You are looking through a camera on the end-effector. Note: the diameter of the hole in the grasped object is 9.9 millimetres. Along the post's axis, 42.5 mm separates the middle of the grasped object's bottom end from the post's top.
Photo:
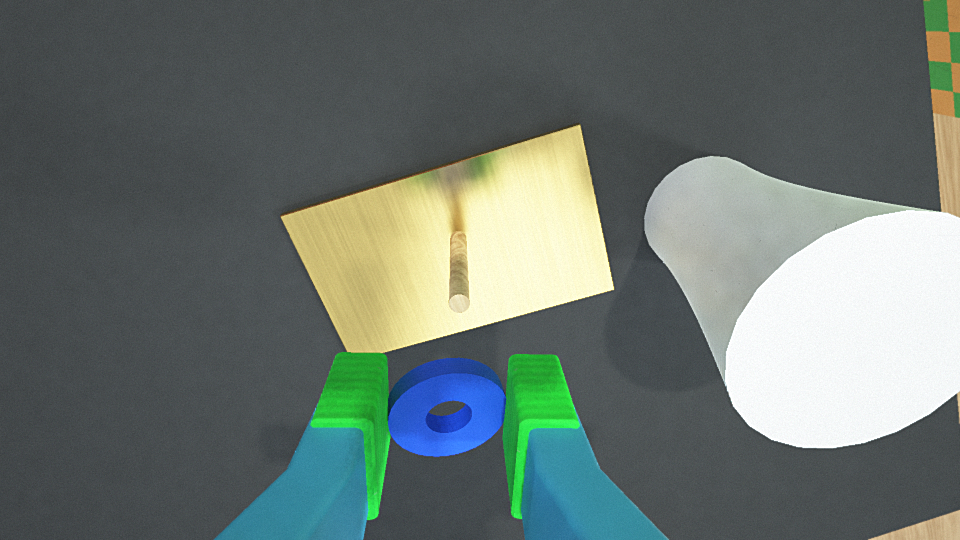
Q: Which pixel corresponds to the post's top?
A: [459, 303]

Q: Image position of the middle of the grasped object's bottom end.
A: [445, 400]

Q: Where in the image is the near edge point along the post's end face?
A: [459, 294]

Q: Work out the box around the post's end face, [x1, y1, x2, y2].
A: [448, 294, 469, 312]

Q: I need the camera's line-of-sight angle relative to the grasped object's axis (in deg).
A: 48°

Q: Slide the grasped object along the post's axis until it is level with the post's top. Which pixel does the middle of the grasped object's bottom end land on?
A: [448, 304]

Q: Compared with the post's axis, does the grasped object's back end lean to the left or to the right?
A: Right

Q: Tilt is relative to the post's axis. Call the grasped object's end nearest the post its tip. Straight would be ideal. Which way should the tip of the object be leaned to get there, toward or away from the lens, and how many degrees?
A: Away from the lens, 8°

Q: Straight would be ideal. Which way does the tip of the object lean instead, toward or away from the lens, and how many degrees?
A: Toward the lens, 8°
